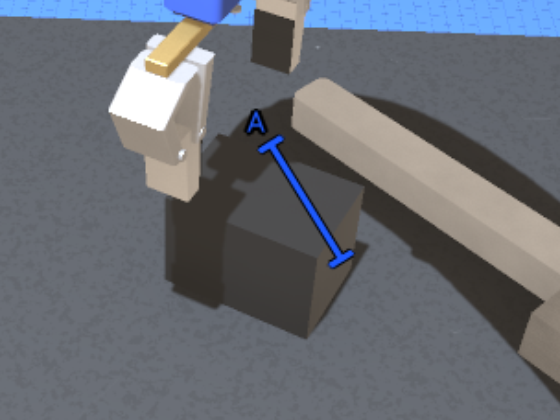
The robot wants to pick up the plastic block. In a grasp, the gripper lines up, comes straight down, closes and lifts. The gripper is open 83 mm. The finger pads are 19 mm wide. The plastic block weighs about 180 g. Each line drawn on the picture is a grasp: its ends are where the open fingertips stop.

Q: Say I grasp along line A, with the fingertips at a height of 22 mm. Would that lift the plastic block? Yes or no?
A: No
